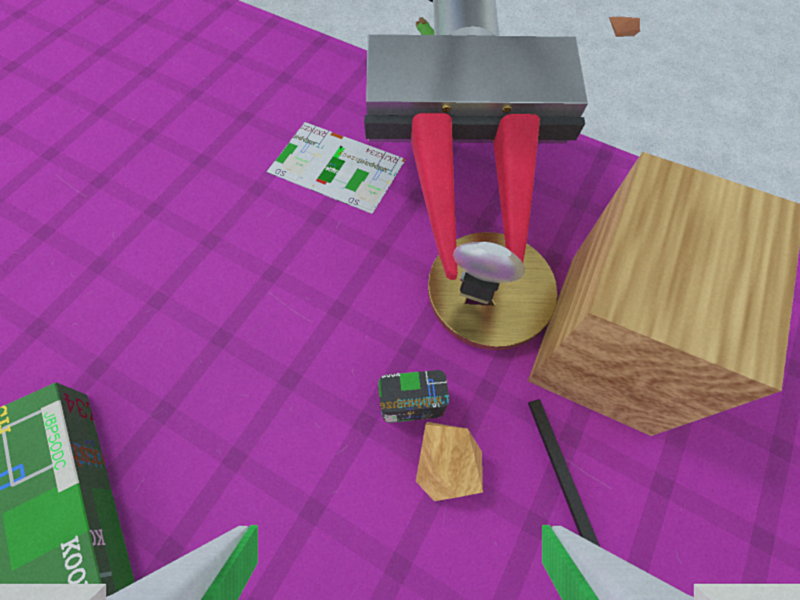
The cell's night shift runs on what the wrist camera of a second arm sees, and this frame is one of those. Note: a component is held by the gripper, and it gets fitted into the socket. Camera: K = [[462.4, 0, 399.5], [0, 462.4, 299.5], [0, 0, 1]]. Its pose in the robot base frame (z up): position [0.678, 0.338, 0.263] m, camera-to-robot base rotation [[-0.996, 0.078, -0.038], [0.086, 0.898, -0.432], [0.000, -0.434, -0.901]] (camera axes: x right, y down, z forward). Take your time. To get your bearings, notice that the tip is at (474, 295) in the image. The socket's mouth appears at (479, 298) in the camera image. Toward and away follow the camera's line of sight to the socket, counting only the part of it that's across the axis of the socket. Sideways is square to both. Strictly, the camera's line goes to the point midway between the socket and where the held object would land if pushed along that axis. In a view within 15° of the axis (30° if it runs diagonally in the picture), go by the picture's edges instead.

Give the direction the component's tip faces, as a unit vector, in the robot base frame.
[0.02, -0.05, -1.00]

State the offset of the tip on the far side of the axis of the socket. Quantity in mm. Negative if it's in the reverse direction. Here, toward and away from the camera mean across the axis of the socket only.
-4.3

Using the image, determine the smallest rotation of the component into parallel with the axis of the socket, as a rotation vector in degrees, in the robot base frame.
[3, 1, 0]

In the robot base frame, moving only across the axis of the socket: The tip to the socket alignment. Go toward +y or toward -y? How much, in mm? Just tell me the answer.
2.5 mm -y

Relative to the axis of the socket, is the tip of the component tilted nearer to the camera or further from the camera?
Further

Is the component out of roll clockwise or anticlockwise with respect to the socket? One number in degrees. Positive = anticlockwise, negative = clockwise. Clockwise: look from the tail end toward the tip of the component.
-16

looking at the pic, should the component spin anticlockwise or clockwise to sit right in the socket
anticlockwise
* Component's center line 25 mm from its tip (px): (482, 276)
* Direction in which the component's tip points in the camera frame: [-0.03, 0.39, 0.92]
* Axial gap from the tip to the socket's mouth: 10.4 mm
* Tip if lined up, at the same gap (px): (482, 290)
